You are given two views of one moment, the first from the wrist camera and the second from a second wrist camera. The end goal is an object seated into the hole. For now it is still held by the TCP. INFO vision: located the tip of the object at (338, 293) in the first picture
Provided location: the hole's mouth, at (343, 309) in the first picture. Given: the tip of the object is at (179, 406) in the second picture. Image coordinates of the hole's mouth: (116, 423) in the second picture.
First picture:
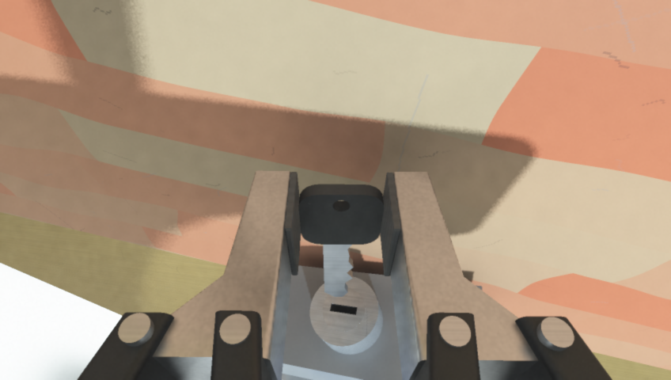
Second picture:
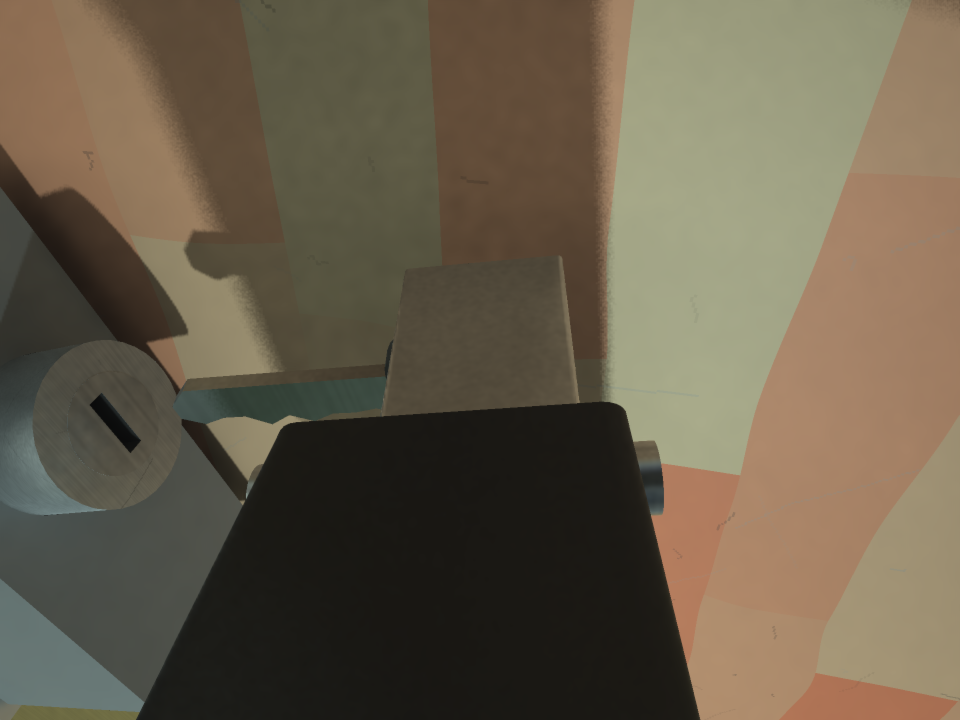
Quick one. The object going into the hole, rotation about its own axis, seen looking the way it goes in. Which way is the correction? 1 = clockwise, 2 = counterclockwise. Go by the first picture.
1

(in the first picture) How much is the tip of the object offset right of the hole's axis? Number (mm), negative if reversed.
0

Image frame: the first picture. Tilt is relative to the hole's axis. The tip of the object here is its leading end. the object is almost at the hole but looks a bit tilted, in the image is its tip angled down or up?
its tip is angled down.

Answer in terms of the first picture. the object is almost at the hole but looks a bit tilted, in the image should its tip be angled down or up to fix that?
its tip should be angled up.

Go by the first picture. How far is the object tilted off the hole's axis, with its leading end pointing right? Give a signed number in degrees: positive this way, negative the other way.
-13

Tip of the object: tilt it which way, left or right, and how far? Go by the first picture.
13° to the right

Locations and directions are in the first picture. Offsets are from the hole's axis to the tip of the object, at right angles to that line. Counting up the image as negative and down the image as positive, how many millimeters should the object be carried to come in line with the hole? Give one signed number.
+2 mm
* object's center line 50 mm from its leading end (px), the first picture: (341, 191)
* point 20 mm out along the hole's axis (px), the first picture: (330, 288)
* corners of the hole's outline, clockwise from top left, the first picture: (331, 303), (357, 307), (356, 315), (329, 311)
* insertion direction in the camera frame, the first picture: [0.23, 0.56, 0.79]
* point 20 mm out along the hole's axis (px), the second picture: (227, 407)
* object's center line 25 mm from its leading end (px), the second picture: (353, 394)
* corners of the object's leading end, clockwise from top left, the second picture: (177, 394), (186, 406), (181, 418), (172, 407)
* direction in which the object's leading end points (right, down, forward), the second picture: [-0.99, 0.07, 0.10]
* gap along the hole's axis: 10 mm
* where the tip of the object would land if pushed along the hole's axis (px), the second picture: (124, 414)
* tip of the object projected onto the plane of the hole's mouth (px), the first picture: (344, 303)

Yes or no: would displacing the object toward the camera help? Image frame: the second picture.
Yes

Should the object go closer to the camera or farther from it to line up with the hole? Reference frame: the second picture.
Closer
